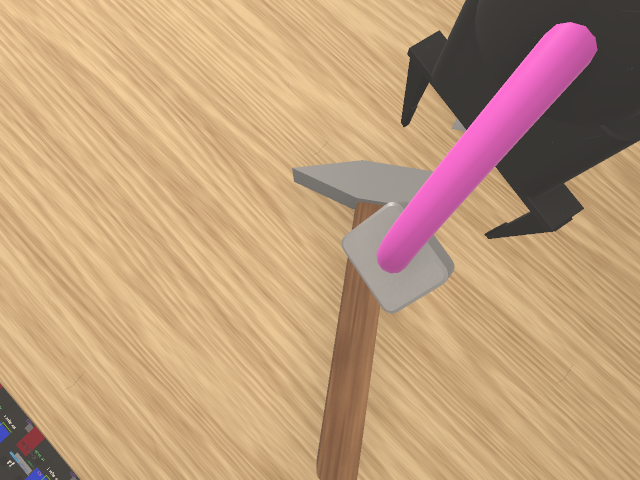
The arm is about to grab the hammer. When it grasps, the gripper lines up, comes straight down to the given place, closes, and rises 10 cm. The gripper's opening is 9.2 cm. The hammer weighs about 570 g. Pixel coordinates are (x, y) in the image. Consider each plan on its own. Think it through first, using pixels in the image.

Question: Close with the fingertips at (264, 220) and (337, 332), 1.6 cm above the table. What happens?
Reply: Way in: a finger hits the hammer at (337, 335).
Answer: A finger hits the hammer on the way in.

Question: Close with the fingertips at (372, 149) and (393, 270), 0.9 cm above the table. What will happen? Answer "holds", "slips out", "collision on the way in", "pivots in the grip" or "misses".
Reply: Way in: clear.
The fingers overlap it by 1.9 cm from their tips.
Width at the pads: 4.3 cm
Once gripped, the pads press on it about 25° from head-on.
Weight: about 570 g
Center of mass: (379, 202), 0.5 cm horizontally from the middle of where it's gripped
The pads can hold that.
Answer: holds
